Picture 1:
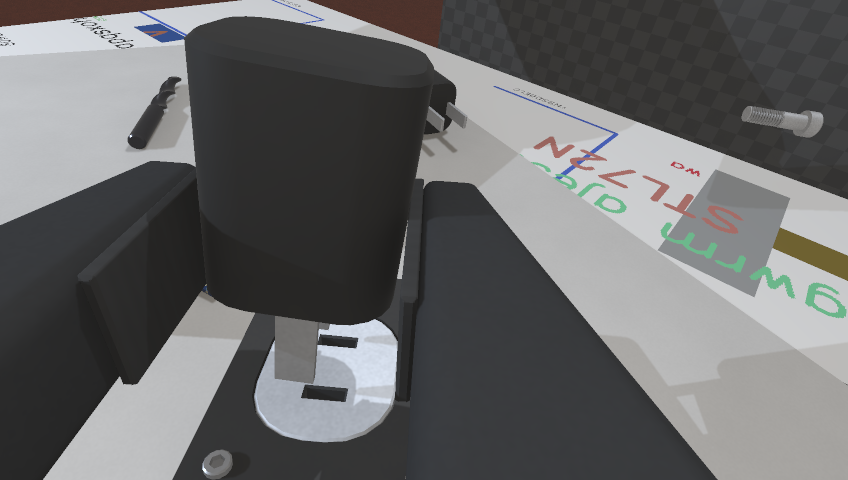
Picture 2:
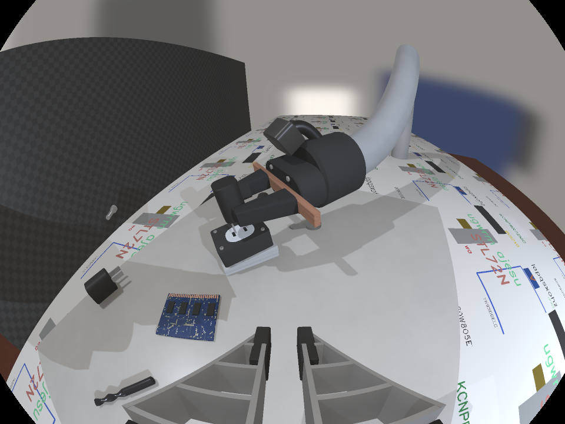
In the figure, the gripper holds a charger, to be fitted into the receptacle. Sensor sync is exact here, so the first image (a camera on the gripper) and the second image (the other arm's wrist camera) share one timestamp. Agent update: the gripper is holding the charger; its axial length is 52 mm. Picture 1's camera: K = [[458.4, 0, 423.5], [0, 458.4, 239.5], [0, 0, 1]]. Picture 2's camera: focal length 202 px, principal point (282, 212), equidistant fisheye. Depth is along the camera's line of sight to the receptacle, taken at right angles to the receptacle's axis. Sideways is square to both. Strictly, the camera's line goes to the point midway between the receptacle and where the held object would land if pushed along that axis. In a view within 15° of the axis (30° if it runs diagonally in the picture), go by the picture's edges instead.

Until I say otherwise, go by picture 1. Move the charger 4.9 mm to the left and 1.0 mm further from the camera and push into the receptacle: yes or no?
No. That move goes the wrong way. Swing the charger's back end 4 degrees to the left, pivoting on its tip. Shift the charger 4.9 mm to the right and 1.0 mm further from the camera. Then push it straight in.
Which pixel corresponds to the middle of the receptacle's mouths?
(331, 365)
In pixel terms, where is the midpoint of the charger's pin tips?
(304, 351)
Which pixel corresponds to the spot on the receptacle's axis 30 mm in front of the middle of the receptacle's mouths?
(332, 229)
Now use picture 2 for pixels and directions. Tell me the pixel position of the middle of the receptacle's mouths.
(239, 231)
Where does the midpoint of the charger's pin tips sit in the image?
(241, 229)
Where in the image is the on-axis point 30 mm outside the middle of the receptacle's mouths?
(230, 207)
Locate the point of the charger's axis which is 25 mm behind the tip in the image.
(232, 207)
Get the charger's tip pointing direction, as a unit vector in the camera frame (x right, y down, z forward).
[0.20, 0.83, 0.53]
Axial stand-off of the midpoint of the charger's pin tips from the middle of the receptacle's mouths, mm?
5.3 mm
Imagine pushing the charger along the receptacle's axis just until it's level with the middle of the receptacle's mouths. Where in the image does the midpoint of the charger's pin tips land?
(242, 233)
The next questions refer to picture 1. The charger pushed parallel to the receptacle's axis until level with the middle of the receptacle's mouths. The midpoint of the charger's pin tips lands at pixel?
(305, 371)
